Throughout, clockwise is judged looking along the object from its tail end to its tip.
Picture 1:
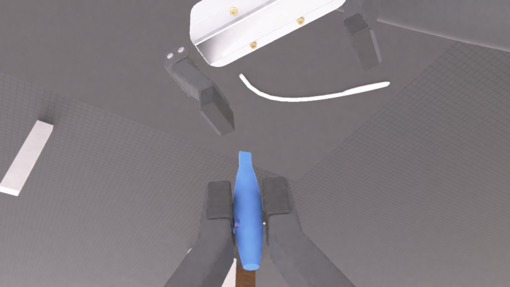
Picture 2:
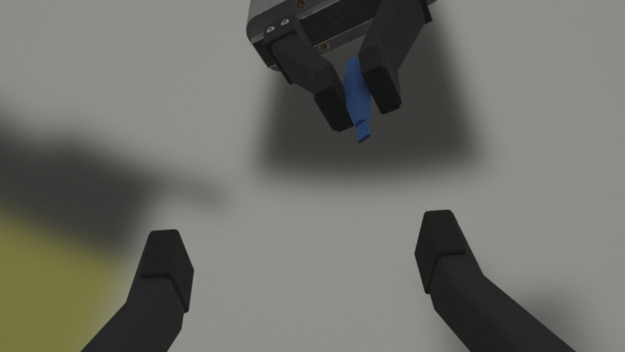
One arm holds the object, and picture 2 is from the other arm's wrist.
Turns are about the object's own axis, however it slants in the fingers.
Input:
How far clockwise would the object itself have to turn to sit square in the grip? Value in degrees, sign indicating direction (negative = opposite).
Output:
-18

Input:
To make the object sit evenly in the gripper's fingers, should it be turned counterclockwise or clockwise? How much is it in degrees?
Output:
Counterclockwise, 18°
